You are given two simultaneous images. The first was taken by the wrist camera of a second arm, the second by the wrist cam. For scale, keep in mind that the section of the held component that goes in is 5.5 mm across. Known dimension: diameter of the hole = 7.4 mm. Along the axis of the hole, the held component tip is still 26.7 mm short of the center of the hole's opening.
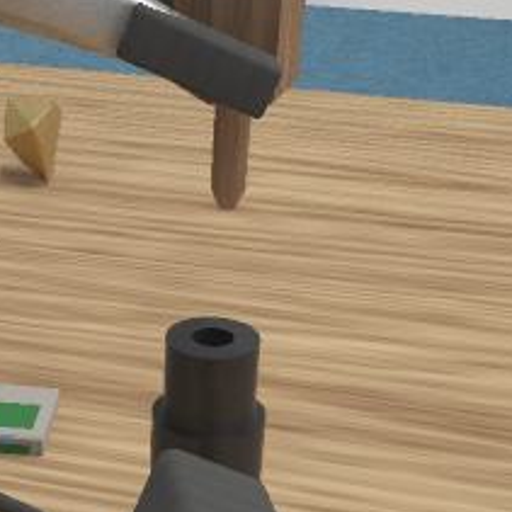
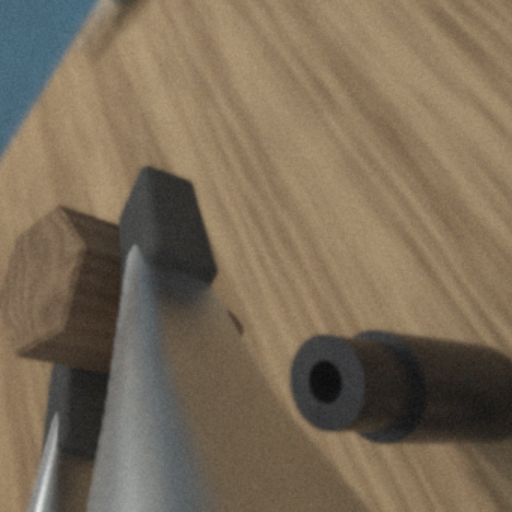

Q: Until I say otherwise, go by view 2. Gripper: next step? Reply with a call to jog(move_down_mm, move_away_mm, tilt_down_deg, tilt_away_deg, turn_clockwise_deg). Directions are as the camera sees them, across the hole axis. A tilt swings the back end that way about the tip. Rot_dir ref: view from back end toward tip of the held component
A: jog(6.8, 5.1, 5, 5, 0)
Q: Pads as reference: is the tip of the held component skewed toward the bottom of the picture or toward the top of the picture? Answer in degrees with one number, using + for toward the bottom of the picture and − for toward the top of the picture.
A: +11
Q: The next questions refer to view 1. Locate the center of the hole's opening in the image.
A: [212, 337]
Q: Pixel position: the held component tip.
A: [226, 206]
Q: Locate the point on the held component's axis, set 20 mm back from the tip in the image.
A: [234, 82]
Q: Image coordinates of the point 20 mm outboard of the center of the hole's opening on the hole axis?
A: [219, 226]
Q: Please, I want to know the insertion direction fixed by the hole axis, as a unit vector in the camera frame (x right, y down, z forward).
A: [-0.01, 0.83, 0.55]
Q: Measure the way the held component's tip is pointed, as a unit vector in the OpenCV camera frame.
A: [0.00, 0.76, 0.65]
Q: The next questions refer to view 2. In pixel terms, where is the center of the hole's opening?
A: [325, 381]
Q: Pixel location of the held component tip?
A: [236, 330]
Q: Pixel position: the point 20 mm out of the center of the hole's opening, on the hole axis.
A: [243, 376]
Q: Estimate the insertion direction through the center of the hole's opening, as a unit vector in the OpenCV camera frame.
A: [0.81, 0.23, 0.54]
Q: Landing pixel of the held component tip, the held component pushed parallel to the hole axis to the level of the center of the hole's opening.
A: [348, 343]
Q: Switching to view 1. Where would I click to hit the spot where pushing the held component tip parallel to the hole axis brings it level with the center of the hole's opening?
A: [218, 359]
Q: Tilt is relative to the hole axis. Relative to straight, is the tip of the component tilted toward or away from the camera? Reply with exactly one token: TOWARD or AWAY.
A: AWAY
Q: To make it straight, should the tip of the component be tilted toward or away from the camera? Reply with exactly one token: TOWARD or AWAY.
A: TOWARD
